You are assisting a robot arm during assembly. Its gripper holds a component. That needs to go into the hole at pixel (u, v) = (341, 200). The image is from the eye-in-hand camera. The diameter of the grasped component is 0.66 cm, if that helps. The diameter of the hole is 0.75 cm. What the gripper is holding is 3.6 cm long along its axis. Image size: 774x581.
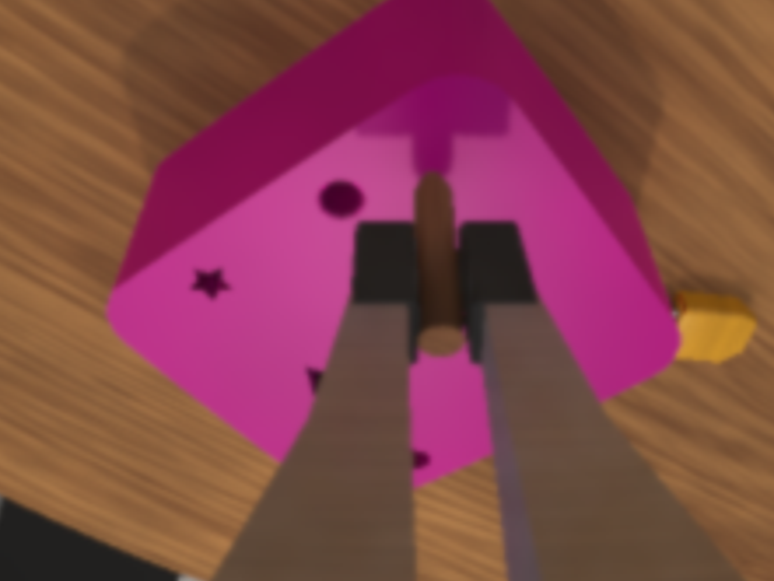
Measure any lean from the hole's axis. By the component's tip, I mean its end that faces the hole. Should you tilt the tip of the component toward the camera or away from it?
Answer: away
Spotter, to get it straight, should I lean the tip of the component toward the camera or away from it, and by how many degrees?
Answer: Away from the camera, 4.6°
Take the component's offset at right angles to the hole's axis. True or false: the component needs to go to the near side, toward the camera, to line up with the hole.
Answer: False
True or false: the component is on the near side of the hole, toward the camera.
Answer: True
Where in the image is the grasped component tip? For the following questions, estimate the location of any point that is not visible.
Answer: (432, 179)
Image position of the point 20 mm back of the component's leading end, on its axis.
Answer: (437, 263)
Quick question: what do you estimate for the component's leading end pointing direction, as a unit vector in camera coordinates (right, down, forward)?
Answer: [0.00, -0.66, 0.75]
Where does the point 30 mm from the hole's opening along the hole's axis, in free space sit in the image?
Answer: (333, 321)
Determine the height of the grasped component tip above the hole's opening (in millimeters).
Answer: 0.3
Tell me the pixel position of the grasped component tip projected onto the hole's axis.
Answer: (341, 201)
